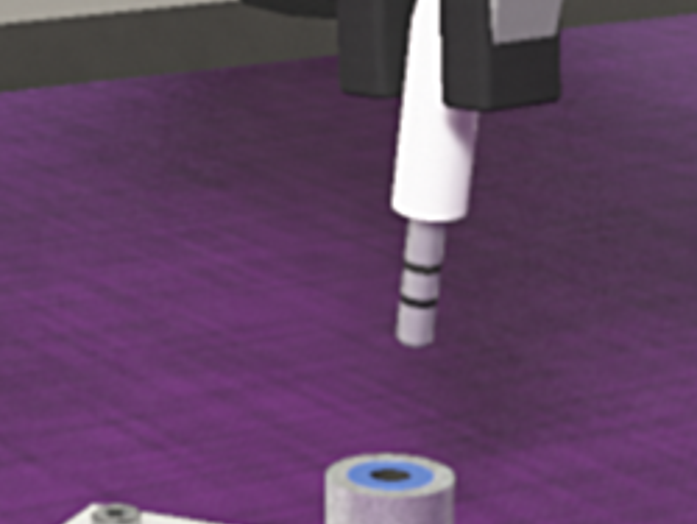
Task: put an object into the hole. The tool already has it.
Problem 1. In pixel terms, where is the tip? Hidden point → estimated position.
[414, 342]

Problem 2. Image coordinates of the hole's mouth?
[390, 475]

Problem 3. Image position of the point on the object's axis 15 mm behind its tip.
[430, 197]

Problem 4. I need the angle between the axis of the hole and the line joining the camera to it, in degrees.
70.7

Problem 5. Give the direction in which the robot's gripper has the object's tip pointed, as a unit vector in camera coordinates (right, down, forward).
[-0.07, 0.92, 0.39]

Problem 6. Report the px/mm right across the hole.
10.2

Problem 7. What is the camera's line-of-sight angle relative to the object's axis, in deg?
67.8

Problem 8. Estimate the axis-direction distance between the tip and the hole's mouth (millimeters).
13

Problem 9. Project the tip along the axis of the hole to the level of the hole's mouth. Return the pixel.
[410, 470]

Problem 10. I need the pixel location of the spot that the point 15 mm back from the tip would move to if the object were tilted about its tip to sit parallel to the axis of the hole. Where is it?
[418, 192]

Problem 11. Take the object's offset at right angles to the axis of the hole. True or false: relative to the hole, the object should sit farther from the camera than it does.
False

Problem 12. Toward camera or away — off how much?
2 mm away from the camera.

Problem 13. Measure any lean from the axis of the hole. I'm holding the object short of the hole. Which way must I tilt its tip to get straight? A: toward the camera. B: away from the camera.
A

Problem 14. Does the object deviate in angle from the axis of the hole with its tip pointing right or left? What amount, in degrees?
4.4 degrees left

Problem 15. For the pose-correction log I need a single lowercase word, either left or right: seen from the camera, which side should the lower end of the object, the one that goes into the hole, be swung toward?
right
